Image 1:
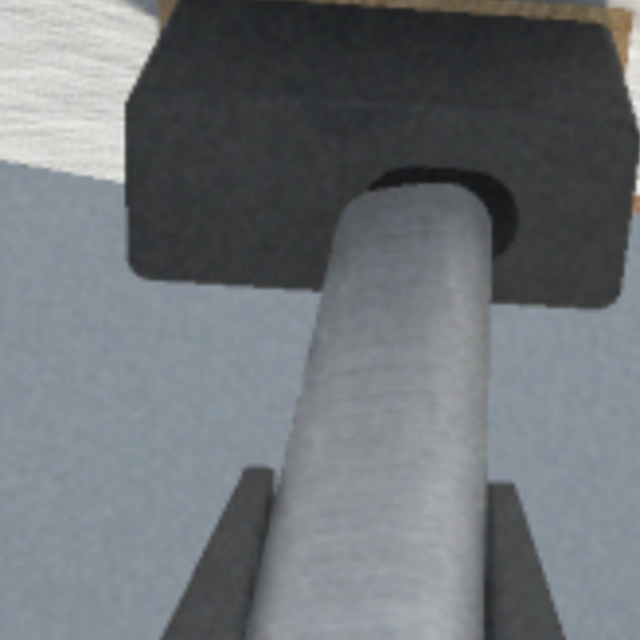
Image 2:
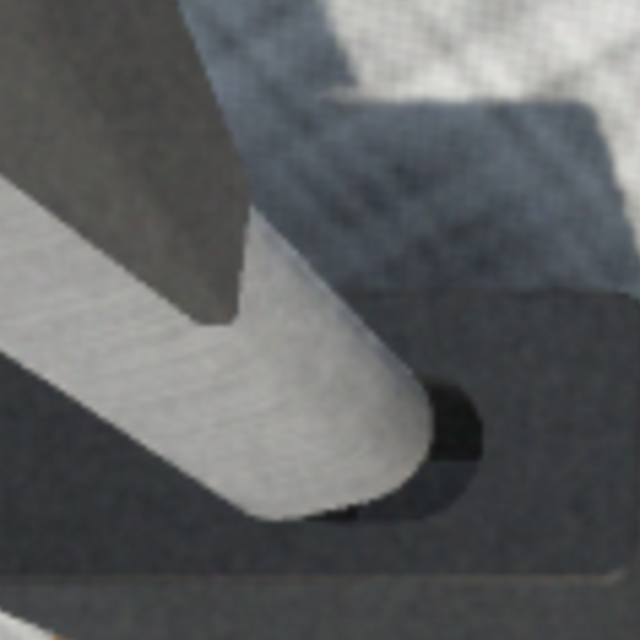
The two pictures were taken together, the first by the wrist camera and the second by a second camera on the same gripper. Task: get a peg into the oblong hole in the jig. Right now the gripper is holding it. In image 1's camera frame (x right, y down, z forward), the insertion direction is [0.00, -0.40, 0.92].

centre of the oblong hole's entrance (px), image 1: [439, 217]
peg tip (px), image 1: [414, 233]
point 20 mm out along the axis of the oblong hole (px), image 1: [438, 301]
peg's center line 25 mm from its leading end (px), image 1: [400, 343]
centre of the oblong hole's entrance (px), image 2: [371, 446]
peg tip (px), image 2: [322, 437]
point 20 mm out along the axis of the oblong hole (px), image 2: [301, 378]
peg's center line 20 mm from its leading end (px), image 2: [237, 366]
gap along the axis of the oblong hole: 4.0 mm
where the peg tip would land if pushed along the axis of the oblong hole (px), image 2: [336, 450]
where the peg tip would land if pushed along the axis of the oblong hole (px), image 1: [414, 218]

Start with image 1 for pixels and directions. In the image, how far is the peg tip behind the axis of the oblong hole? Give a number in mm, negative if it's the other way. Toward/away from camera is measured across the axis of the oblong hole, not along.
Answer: 0.2

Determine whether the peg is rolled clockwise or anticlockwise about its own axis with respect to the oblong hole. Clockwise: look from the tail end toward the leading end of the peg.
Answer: anticlockwise

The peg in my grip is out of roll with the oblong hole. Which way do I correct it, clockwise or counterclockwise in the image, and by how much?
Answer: Clockwise, by 14°.

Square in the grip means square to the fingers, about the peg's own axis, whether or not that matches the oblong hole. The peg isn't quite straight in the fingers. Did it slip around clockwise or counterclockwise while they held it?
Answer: It slipped around counterclockwise, 14 degrees.

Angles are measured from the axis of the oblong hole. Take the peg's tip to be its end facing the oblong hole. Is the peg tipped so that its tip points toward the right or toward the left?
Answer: Its tip points toward the right.
